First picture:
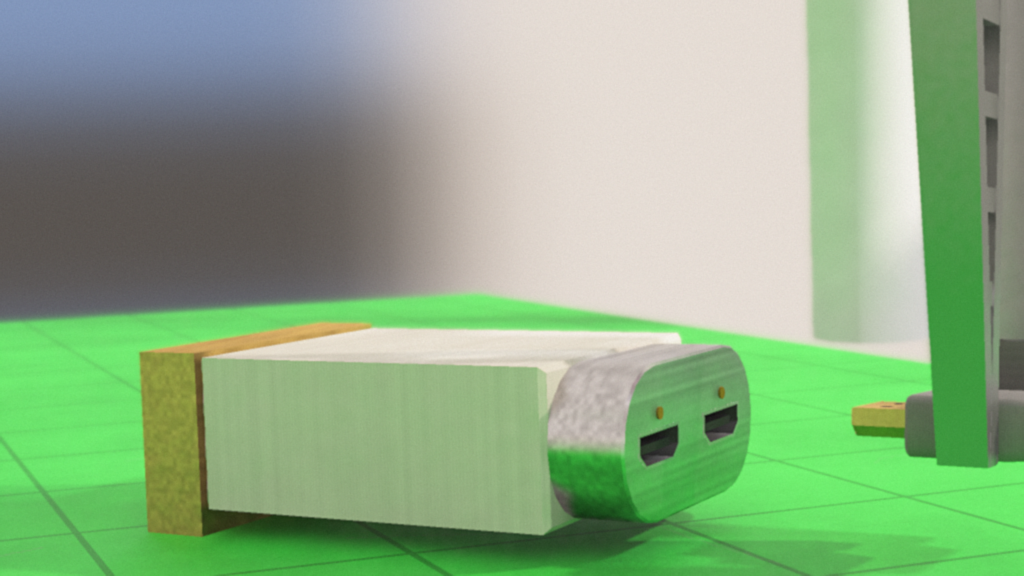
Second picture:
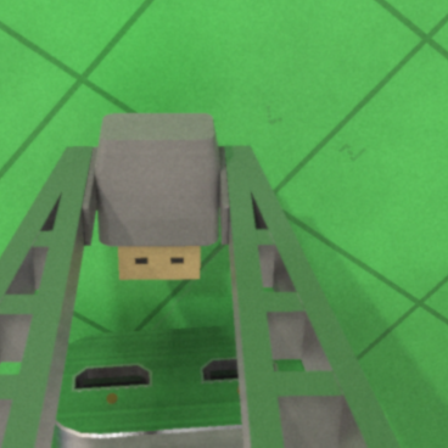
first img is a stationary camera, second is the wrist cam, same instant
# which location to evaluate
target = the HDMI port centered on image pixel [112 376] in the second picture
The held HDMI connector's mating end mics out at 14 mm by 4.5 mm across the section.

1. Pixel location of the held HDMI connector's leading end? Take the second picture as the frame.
(160, 271)
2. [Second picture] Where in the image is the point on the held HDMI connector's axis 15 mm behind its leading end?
(158, 201)
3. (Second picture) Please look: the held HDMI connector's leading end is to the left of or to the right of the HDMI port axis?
Right
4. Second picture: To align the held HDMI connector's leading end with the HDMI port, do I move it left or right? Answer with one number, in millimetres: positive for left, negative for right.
9.4
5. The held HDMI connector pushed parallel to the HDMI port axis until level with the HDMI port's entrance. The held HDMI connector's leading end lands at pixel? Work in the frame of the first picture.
(698, 412)
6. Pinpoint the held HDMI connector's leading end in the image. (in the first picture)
(865, 418)
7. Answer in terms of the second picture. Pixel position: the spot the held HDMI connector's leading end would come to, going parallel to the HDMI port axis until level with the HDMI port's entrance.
(161, 387)
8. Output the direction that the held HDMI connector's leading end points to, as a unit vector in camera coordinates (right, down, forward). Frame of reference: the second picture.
[-0.01, 0.92, 0.39]
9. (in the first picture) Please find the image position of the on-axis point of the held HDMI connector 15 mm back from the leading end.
(962, 423)
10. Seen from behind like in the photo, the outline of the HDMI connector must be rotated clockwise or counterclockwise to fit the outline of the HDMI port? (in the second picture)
counterclockwise
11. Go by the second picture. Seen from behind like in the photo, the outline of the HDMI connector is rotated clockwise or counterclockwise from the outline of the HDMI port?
clockwise
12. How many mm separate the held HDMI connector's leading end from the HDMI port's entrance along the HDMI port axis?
27.9 mm
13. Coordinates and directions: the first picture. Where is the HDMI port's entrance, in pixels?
(721, 423)
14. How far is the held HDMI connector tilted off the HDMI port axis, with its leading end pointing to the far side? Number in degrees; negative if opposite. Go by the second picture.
0
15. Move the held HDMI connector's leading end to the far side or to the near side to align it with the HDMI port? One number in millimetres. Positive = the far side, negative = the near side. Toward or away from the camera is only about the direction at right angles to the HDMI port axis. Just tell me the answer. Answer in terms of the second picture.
3.4
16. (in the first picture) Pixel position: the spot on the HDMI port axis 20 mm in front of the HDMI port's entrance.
(837, 428)
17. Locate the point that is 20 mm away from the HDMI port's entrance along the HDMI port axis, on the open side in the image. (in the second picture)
(108, 296)
